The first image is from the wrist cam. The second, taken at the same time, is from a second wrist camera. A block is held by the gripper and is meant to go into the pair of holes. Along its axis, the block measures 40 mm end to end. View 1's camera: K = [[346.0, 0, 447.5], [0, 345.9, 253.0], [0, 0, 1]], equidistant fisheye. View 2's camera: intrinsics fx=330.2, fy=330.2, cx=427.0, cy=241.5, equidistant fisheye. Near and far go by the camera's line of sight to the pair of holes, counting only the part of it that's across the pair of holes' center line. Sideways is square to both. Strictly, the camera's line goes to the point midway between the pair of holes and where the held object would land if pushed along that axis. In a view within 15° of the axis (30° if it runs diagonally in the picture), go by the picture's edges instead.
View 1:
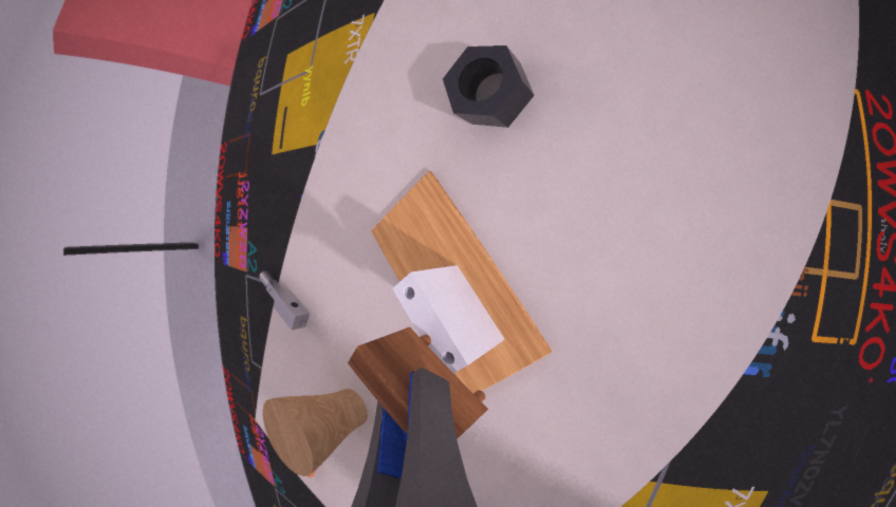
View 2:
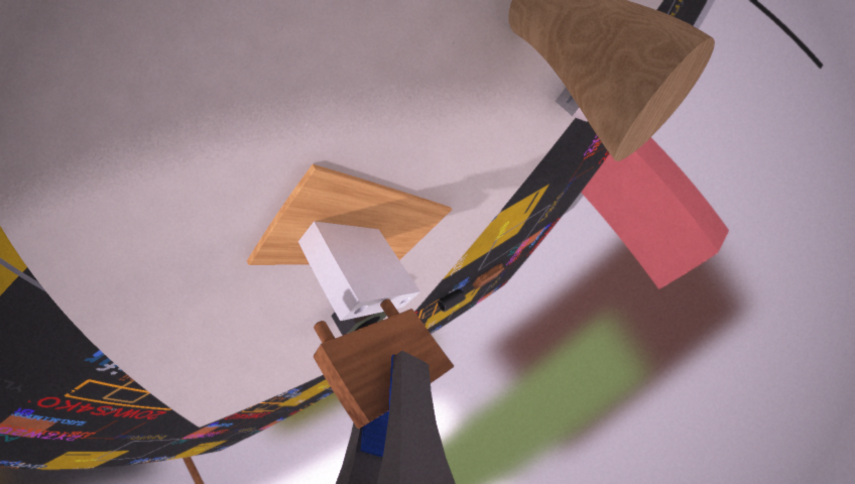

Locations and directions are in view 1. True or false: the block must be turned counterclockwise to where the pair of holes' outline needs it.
False

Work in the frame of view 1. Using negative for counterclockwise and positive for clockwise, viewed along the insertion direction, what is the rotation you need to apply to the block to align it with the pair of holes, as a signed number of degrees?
+15°

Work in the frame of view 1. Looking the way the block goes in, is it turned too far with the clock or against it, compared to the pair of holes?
Against it

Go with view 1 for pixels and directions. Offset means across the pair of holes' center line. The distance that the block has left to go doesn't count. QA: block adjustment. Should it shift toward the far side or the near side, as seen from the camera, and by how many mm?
Far side, 2.1 mm

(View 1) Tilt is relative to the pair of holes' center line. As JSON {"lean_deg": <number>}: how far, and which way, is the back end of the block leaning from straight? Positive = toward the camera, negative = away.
{"lean_deg": -2}

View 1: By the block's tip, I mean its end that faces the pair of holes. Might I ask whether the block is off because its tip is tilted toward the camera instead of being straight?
Yes

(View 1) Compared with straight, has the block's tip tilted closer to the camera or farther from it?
Closer to the camera.

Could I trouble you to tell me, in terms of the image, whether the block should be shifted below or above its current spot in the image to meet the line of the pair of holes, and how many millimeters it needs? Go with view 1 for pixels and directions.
Above, 20.9 mm

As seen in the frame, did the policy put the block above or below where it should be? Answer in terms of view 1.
Below

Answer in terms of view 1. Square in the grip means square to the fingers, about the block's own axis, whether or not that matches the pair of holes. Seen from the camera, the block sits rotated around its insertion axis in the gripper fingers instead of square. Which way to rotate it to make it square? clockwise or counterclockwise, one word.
clockwise

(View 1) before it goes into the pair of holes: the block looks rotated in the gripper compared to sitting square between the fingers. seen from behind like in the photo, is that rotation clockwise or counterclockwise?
counterclockwise

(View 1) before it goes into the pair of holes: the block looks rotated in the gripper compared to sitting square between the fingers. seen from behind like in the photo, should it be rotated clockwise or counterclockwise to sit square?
clockwise
